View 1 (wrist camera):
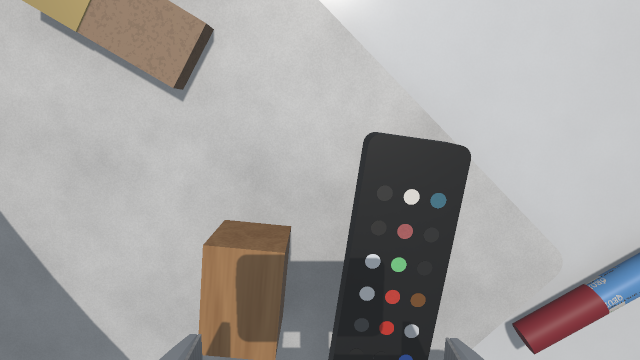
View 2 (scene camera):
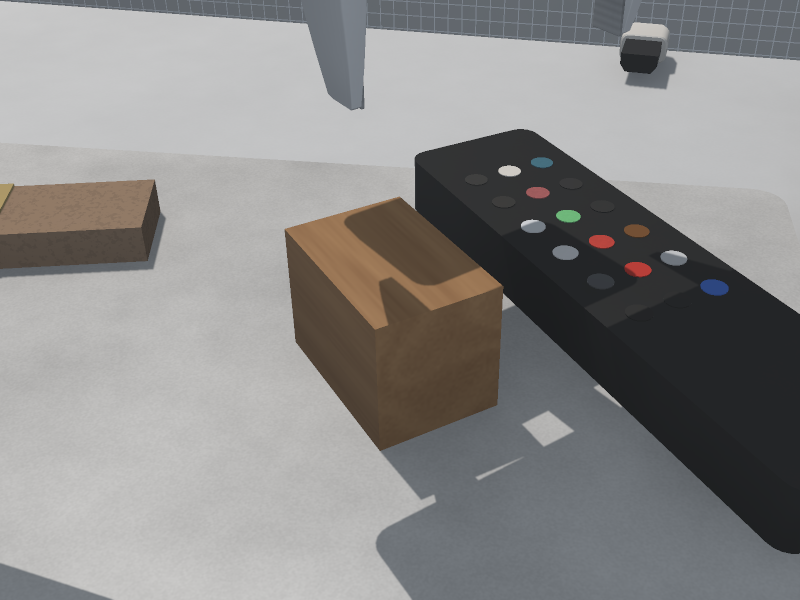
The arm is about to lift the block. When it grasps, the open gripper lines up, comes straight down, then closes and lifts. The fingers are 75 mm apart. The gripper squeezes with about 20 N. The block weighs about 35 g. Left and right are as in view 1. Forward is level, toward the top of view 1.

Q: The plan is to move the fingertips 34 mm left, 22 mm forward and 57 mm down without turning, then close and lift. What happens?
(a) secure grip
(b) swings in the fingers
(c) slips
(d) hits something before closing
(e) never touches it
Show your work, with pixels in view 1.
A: Open fingertips: (162, 225) and (329, 228)
Their height above the table: 17 mm
Way in: clear.
The fingers overlap it by 18 mm from their tips.
Width at the pads: 32 mm
Once gripped, the pads press on it head-on.
Weight: about 35 g
Center of mass: (248, 285), 24 mm horizontally from the middle of where it's gripped
The pads can hold that.
Answer: a

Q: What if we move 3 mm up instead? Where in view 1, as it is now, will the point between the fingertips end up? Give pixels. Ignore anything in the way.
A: (323, 355)

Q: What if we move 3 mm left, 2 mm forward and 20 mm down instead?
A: (313, 309)

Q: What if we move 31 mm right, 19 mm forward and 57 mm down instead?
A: (389, 231)

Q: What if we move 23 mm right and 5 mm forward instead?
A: (397, 335)
